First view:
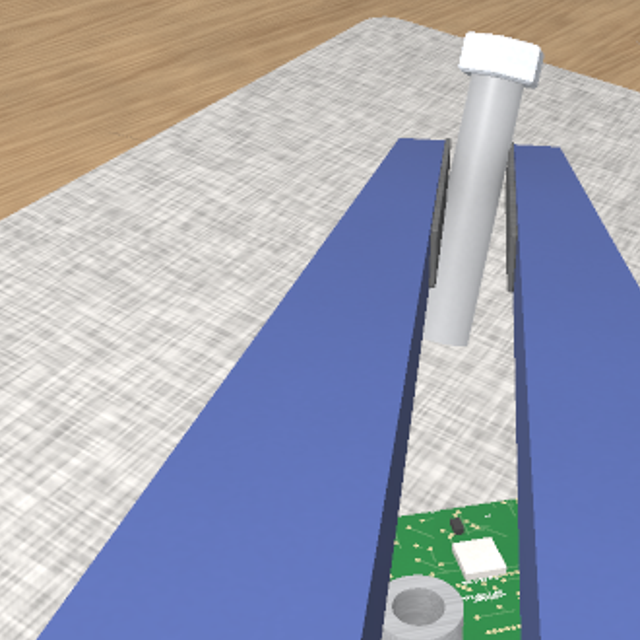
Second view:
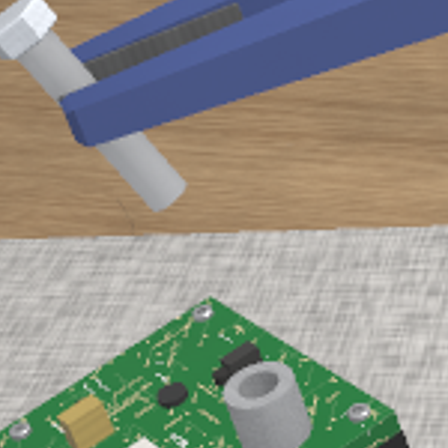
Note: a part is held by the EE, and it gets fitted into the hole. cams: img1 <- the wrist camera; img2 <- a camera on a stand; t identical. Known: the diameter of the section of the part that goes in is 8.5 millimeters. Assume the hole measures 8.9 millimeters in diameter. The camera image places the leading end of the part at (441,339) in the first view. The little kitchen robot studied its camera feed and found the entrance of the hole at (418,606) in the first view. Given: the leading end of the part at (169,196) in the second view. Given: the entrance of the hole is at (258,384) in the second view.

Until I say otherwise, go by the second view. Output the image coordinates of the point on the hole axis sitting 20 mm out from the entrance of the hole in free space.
(229,308)
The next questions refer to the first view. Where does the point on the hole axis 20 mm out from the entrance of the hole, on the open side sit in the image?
(423,505)
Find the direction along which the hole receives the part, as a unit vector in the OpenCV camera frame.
[-0.05, 0.95, 0.31]
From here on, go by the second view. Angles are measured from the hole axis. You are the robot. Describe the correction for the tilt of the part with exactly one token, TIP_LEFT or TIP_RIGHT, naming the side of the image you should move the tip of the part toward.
TIP_LEFT
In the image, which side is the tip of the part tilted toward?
Right
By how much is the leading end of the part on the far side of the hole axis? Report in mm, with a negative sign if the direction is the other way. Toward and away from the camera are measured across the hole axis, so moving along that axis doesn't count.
1.4
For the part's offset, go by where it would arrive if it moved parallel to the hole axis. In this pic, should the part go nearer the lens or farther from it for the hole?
Nearer
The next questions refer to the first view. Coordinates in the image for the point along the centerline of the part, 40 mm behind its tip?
(495,89)
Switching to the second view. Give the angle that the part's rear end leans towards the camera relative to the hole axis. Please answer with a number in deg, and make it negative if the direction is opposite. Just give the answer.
-9
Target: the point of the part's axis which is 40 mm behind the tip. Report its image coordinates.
(35,45)
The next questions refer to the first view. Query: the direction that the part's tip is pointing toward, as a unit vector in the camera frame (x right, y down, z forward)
[-0.21, 0.98, -0.02]
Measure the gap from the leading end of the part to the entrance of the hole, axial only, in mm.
48.3 mm
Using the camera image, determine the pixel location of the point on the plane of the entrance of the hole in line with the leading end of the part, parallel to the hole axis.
(429,592)
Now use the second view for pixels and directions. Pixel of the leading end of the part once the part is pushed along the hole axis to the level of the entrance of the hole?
(241,387)
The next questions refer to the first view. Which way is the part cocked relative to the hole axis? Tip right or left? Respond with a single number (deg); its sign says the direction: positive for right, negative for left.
-10
